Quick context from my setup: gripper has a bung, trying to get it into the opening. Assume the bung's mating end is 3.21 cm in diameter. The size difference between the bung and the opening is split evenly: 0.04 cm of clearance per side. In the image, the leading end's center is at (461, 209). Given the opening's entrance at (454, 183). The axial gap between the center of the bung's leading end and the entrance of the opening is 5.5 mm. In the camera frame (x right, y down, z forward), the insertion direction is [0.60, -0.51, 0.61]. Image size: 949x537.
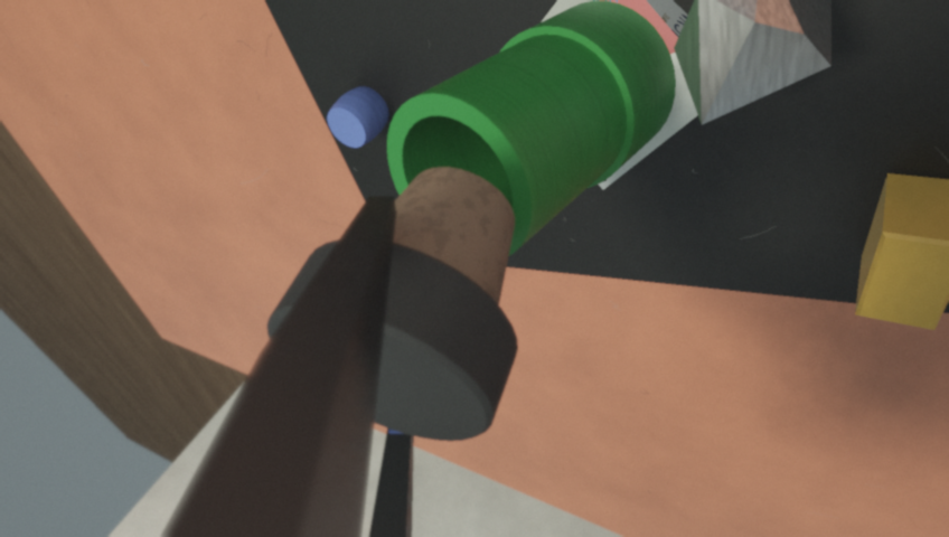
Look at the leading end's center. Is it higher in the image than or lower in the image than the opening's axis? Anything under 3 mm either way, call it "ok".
lower

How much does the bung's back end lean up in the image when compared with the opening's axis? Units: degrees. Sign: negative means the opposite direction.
-21

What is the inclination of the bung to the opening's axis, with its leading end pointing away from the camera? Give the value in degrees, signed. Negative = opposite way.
2

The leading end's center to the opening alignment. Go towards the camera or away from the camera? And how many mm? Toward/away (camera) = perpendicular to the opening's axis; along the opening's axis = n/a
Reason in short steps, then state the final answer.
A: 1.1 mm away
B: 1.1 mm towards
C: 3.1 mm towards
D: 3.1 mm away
Leading end at (461, 209), opening at (454, 183)
Gap along the axis ≈ 5.5 mm
Pushed straight in, it lands at (476, 198)
Its miss has a component of 9.0 px towards the camera
Scale that way ≈ 2.87 px/mm
Offset = 9.0 / 2.87 = 3.1 mm
Final answer: D
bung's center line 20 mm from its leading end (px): (428, 277)
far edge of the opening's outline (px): (420, 208)
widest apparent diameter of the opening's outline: 142 px
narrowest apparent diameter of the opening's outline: 93 px
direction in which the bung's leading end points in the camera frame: [0.34, -0.76, 0.56]
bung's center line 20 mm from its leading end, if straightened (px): (401, 254)
